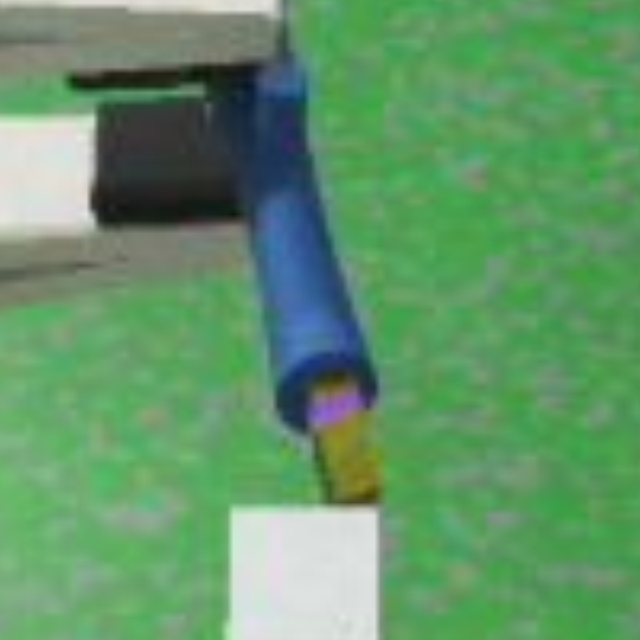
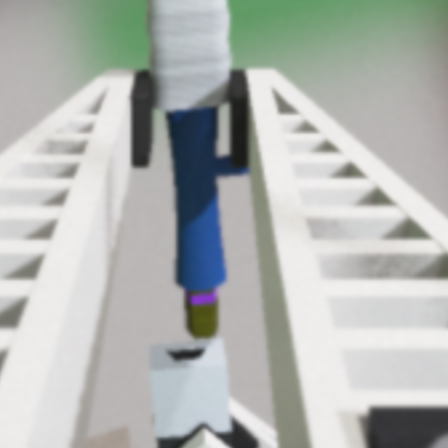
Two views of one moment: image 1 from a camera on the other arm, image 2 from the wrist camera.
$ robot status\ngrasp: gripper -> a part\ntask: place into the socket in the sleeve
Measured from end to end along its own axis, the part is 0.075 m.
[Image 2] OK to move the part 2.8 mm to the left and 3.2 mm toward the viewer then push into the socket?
Not yet. Tilt the part's tail end 10.1° away from the viewer, pivoting on its tip. Roll it 3.4° clockwise, as seen from its tail end. Then make that move, and push it straight in.
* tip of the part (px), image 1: [356, 517]
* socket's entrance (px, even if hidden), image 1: [304, 568]
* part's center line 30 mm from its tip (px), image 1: [273, 171]
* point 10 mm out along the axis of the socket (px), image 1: [305, 445]
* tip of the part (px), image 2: [203, 333]
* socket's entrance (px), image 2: [187, 354]
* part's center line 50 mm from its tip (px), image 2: [187, 30]
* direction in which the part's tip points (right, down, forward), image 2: [0.05, 0.90, 0.44]
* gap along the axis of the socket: 1.7 mm
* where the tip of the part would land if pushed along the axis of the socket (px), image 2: [204, 343]
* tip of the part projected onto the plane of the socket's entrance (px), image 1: [356, 538]
